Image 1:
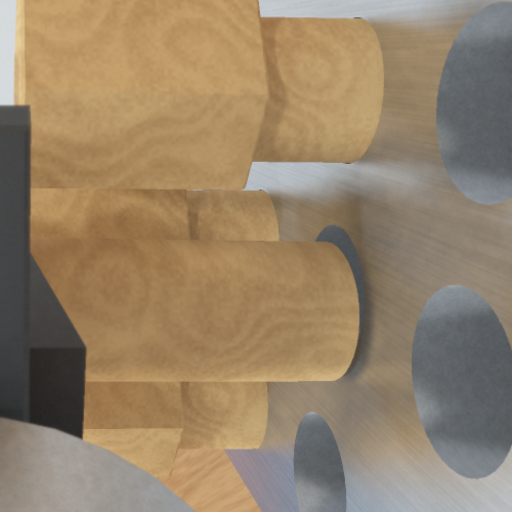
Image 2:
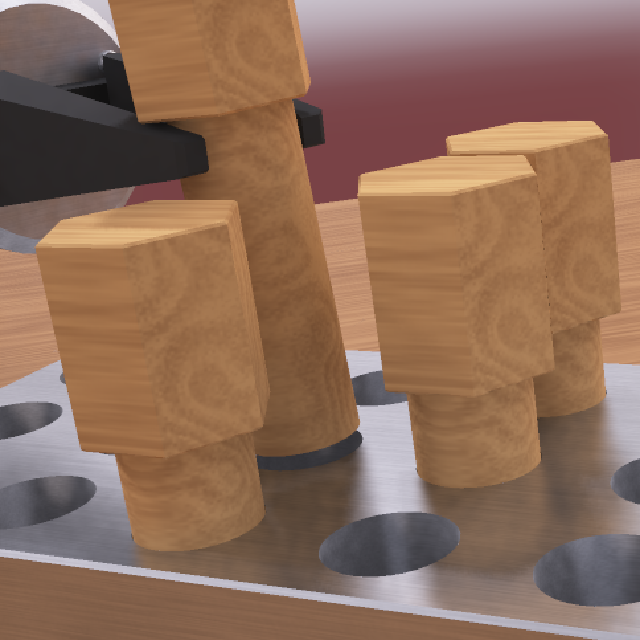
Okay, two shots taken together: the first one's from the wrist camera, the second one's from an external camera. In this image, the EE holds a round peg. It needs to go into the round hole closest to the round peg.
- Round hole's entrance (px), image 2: (303, 446)
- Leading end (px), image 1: (325, 310)
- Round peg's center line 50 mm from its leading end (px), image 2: (247, 190)
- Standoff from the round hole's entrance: 1.8 mm
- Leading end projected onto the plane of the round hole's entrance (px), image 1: (335, 310)
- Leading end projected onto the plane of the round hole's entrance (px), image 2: (303, 441)
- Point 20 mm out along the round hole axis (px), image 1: (218, 293)

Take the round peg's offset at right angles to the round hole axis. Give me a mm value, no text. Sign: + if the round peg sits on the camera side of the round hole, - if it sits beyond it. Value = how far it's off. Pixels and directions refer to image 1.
0.7

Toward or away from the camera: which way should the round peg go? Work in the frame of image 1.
Away from the camera

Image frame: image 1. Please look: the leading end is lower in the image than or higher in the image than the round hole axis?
Lower
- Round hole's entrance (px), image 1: (333, 294)
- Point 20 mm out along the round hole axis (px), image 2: (287, 352)
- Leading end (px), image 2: (302, 432)

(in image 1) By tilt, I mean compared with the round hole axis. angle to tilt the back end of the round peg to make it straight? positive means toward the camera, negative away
-3°

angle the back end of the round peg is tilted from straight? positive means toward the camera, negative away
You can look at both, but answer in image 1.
+3°
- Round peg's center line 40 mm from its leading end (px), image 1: (94, 309)
